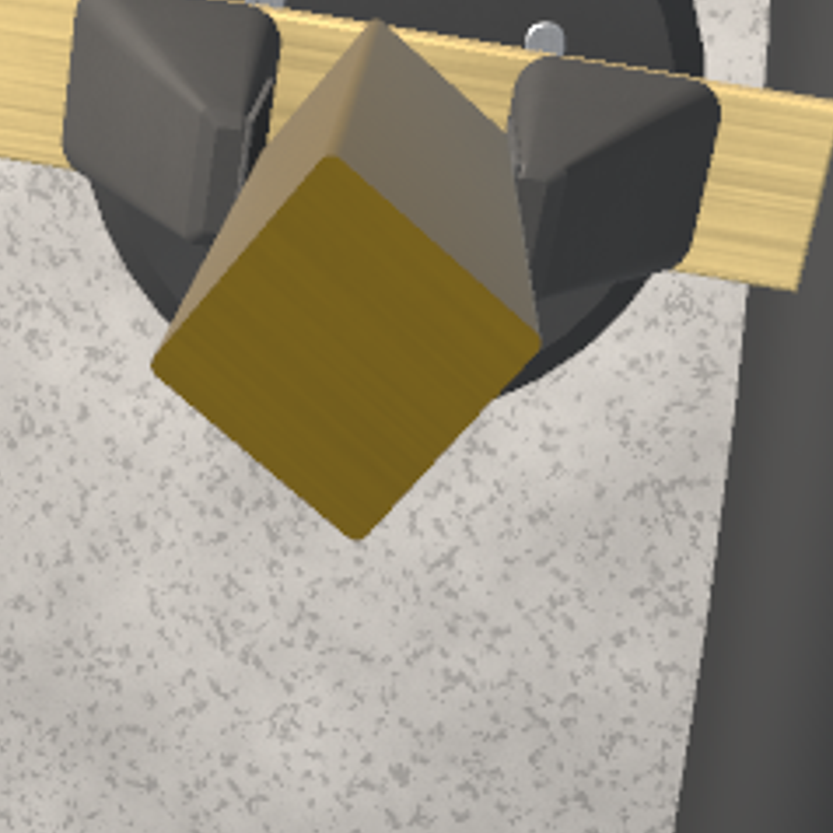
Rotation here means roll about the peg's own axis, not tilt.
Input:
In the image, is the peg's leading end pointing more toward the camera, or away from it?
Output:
Toward

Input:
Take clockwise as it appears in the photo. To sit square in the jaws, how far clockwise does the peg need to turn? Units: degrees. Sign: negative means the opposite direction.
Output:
-32

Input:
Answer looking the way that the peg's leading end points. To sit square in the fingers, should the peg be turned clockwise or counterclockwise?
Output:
Clockwise
